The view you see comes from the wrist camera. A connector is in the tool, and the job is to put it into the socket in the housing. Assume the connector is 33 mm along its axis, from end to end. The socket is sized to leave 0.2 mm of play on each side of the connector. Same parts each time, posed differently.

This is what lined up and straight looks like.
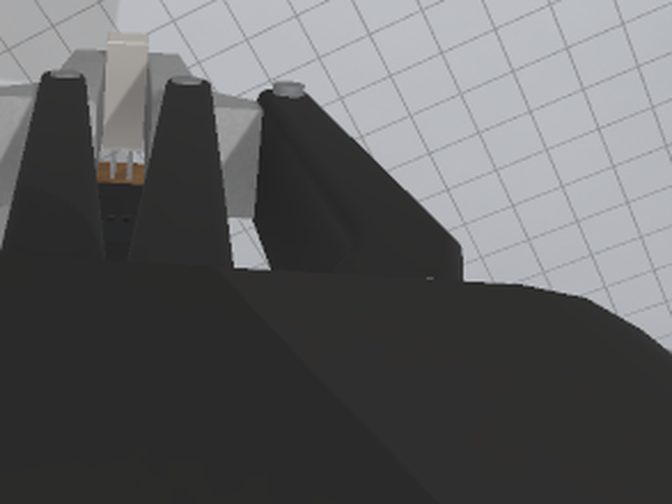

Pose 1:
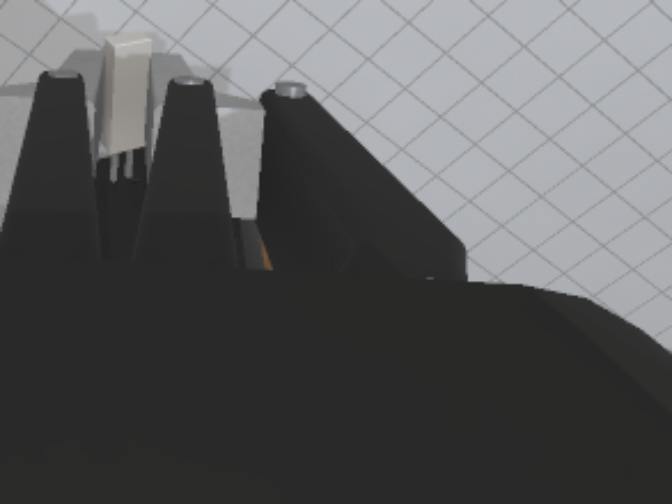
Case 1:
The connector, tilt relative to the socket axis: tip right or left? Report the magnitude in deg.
left, 20.7°

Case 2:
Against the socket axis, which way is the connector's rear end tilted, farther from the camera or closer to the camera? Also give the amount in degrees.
closer, 4.7°

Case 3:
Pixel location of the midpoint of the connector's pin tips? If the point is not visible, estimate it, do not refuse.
(120, 178)

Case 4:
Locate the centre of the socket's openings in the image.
(143, 179)

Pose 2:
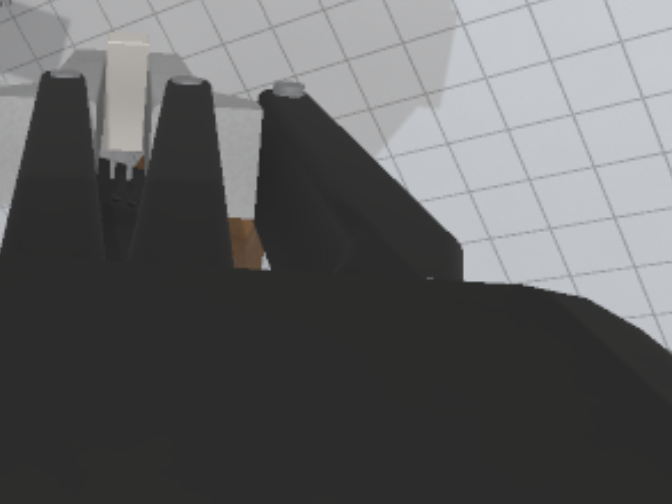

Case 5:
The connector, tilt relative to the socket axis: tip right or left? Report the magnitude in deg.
left, 0.2°

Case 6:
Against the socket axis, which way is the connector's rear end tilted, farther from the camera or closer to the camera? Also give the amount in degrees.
closer, 0.1°

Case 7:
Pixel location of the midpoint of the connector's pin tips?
(120, 178)

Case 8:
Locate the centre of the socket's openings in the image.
(123, 201)

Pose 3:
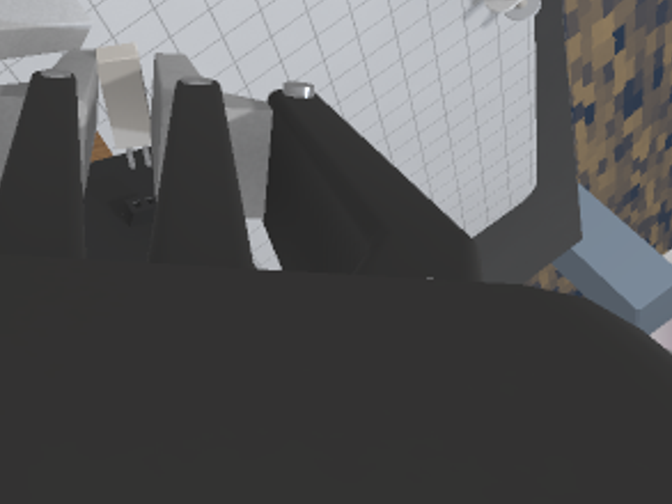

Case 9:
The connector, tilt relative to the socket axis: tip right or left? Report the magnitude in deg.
right, 16.0°

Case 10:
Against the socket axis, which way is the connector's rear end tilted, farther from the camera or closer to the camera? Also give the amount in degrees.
closer, 6.8°

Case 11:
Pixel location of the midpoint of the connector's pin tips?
(140, 165)

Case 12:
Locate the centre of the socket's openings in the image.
(144, 202)

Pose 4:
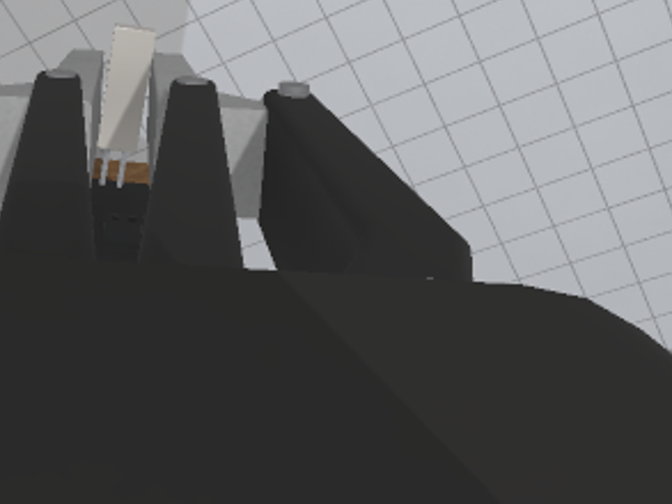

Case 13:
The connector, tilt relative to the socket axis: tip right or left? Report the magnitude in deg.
left, 5.8°

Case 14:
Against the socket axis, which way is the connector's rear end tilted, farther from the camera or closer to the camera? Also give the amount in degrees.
farther, 15.7°

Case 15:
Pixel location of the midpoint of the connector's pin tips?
(110, 185)

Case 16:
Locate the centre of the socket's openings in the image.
(123, 218)

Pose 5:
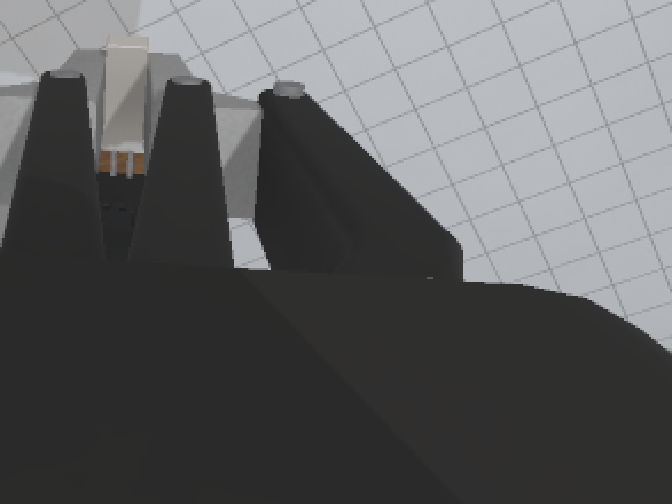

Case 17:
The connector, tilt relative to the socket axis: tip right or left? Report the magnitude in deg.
right, 0.2°

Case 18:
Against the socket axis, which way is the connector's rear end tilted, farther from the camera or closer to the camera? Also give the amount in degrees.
closer, 2.9°

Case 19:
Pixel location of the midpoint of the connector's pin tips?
(121, 175)

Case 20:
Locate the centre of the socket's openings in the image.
(114, 207)

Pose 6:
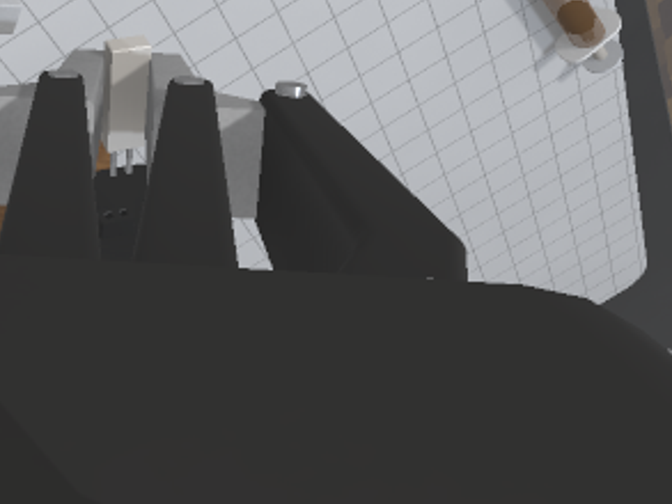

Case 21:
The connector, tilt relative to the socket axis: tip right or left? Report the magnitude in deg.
right, 2.1°

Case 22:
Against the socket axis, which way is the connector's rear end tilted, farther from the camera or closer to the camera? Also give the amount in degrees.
farther, 0.5°

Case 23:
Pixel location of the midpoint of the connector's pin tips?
(120, 173)

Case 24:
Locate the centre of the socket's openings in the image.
(116, 214)

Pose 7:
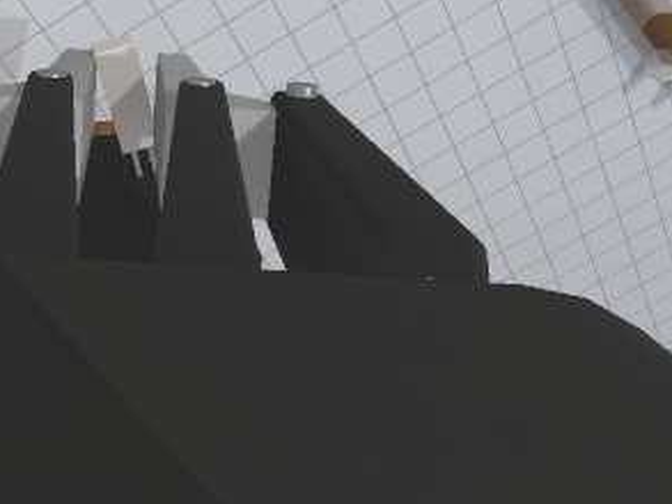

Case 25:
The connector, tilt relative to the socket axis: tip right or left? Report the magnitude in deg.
right, 15.1°

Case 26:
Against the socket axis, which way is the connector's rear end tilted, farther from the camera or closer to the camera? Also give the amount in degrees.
closer, 6.0°

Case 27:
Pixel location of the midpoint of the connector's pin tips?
(148, 172)

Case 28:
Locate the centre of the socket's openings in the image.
(144, 164)
